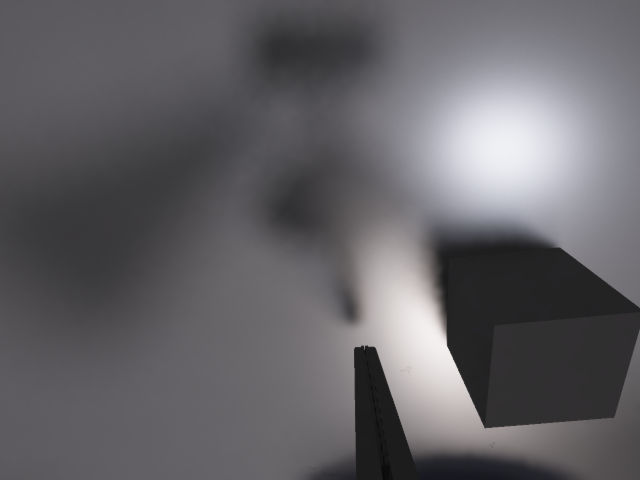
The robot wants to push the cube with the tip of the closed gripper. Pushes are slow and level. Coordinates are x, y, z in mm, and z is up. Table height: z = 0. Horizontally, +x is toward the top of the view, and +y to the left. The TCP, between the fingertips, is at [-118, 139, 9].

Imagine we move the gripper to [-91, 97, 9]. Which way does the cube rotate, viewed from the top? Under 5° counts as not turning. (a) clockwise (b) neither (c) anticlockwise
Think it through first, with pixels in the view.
The push goes from [364, 354] to [531, 272].
In the view, it goes mostly right.
The center of mass is at [524, 331]. Projected to the push's height, it's at [513, 316].
The push's line passes above the center of mass.
Pushing right, above the center of mass, turns it clockwise.
Answer: a

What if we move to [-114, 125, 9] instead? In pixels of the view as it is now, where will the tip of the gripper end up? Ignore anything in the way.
[415, 343]
